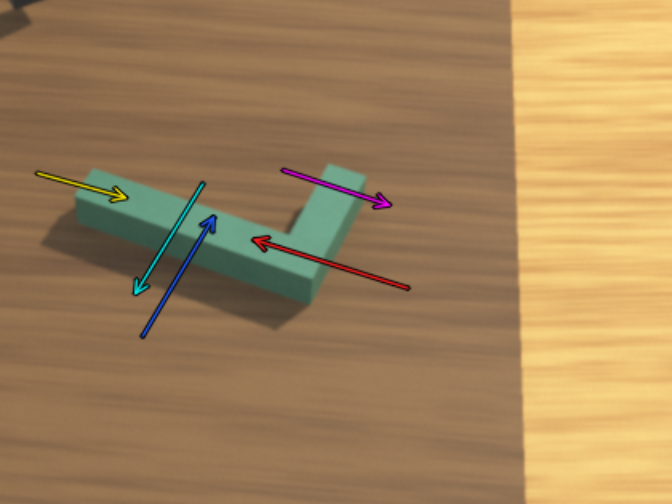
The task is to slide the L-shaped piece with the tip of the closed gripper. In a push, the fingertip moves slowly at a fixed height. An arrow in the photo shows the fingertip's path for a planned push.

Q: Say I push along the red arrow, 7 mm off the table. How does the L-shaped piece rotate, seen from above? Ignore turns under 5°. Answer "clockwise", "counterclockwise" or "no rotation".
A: no rotation
